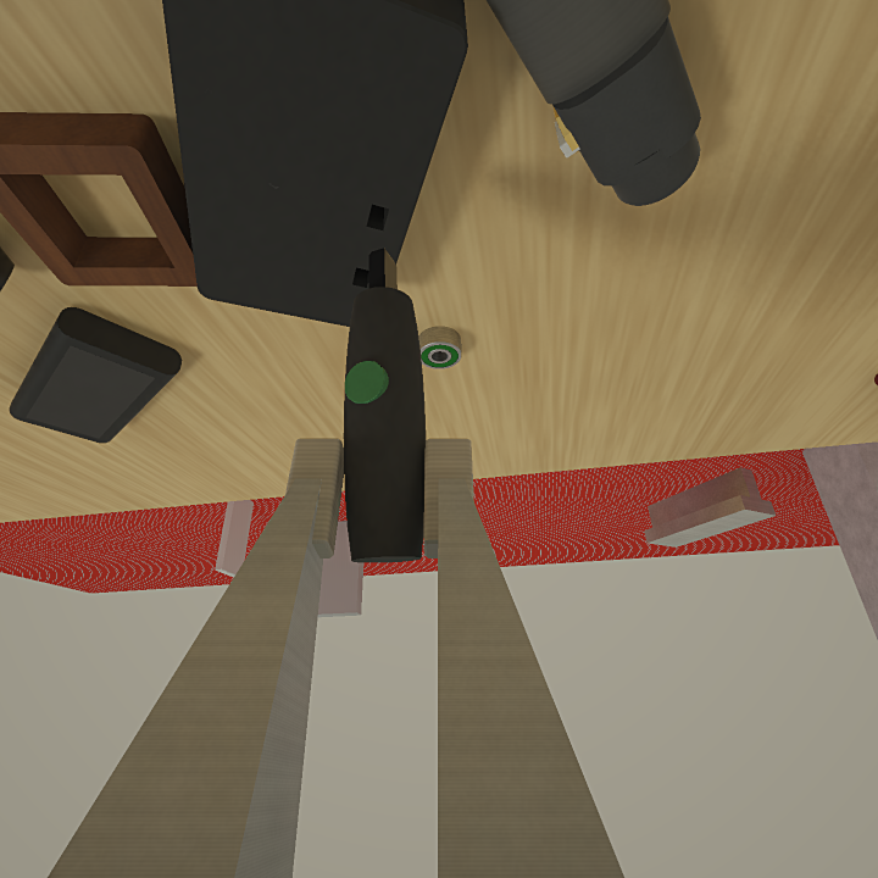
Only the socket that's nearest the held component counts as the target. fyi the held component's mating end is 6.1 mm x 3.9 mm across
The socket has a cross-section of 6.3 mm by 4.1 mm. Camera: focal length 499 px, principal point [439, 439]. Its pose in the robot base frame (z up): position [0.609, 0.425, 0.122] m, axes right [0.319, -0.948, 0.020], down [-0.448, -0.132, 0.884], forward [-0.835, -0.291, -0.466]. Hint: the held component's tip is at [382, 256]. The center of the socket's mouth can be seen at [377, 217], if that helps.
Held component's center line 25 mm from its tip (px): [384, 356]
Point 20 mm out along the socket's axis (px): [374, 280]
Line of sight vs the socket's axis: 38.6 degrees
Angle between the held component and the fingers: 17.2 degrees
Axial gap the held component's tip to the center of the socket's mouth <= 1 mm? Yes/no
No
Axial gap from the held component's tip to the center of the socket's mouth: 12.0 mm
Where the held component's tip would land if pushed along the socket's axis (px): [384, 219]
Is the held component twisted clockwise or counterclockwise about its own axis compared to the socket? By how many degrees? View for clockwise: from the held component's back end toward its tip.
39.6 degrees counterclockwise
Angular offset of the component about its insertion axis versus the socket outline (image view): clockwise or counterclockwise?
counterclockwise
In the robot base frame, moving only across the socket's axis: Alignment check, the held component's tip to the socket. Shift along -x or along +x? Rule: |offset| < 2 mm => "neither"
neither
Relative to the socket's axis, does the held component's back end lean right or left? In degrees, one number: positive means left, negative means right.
-2.8
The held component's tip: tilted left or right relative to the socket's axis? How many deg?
2.8 degrees left
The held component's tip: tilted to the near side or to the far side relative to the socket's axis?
Near side
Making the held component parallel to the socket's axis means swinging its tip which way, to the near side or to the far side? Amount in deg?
9.3 degrees to the far side
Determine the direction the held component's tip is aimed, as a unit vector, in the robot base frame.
[0.15, 0.08, -0.99]
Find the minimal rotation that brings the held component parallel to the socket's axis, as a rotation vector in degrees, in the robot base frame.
[-4, 9, 0]
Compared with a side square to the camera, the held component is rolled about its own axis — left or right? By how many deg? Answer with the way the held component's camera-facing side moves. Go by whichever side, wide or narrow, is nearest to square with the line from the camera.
26.3 degrees left
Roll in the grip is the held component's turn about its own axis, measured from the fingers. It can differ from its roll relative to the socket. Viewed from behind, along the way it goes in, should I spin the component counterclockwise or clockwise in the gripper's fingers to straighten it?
clockwise
